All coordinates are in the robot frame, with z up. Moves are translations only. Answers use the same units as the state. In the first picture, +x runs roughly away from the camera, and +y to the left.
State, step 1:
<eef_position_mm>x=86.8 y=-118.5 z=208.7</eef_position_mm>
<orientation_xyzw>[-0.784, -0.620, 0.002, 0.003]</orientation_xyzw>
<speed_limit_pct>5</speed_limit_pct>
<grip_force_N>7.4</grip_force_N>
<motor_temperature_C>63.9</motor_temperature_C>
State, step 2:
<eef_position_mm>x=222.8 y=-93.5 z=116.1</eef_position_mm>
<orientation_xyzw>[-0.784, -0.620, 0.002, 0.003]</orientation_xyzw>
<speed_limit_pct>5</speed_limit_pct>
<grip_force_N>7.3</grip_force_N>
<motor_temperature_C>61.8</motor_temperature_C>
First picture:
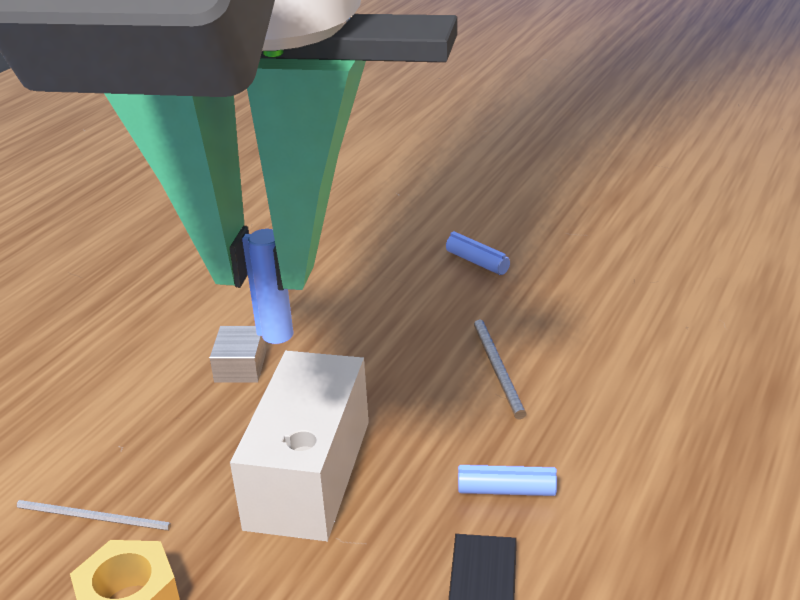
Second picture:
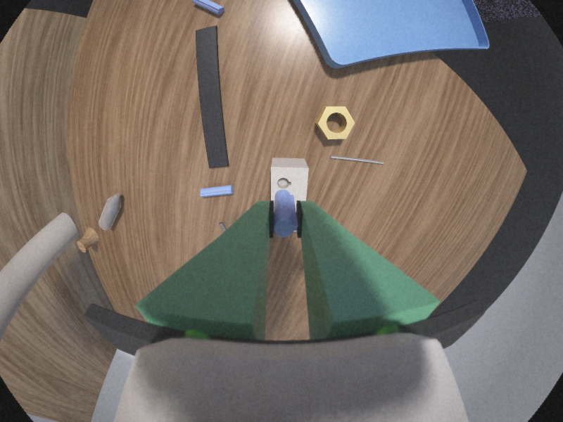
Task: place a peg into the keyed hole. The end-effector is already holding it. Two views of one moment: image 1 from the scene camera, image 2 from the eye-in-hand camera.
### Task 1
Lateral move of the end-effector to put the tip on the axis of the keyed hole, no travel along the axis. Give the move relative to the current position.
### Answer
x=13.4 y=-2.1 z=0.0

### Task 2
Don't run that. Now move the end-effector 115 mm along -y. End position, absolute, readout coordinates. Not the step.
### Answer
x=222.8 y=-208.5 z=116.1

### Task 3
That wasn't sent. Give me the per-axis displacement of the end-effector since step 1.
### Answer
x=136.0 y=25.0 z=-92.6
